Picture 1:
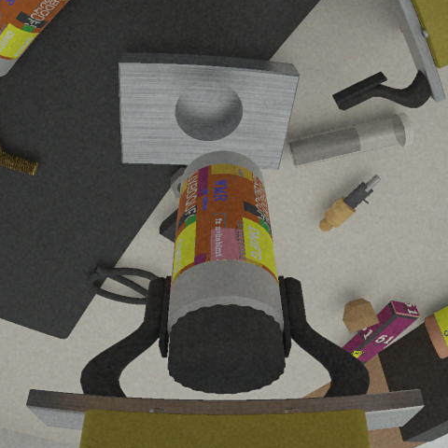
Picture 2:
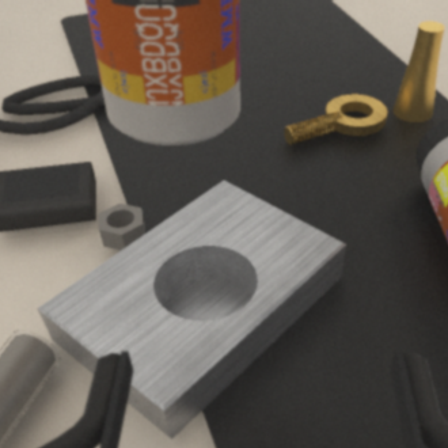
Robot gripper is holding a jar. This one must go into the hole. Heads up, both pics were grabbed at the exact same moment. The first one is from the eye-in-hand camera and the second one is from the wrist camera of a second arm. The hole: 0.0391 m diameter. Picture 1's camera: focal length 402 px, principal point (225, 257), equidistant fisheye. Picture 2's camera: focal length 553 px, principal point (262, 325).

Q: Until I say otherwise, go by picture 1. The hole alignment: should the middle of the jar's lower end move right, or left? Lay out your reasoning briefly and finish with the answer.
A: Leading end at (222, 183), hole at (209, 112)
Gap along the axis ≈ 68.3 mm
Pushed straight in, it lands at (214, 113)
Its miss has a component of 5.4 px right
Scale that way ≈ 1.74 px/mm
Offset = 5.4 / 1.74 = 3.1 mm
So: left

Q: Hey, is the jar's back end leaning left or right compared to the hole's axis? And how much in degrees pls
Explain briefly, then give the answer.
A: Leading end at (222, 183)
50 mm back along its center line: (224, 268)
If it were straight, that would be at (232, 268)
The difference has a component of 7.8 px left
At about 2.85 px/mm, that's 7.8 / 2.85 = 2.7 mm
Its back end leans asin(2.7 / 50) = 3° that way, so its leading end points right
So: left, 3 degrees

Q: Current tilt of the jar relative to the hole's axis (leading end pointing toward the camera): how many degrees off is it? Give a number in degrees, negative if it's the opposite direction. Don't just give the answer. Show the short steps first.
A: Leading end at (222, 183)
50 mm back along its center line: (224, 268)
If it were straight, that would be at (232, 268)
The difference has a component of 0.0 px toward the camera
At about 1.88 px/mm, that's 0.0 / 1.88 = 0.0 mm
Its back end leans asin(0.0 / 50) = 0° that way
So: 0
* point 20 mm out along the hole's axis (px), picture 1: (210, 128)
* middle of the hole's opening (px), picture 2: (205, 281)
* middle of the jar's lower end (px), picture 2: (175, 115)
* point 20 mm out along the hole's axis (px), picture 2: (201, 240)
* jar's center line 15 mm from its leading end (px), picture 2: (169, 59)
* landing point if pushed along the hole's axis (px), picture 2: (198, 285)
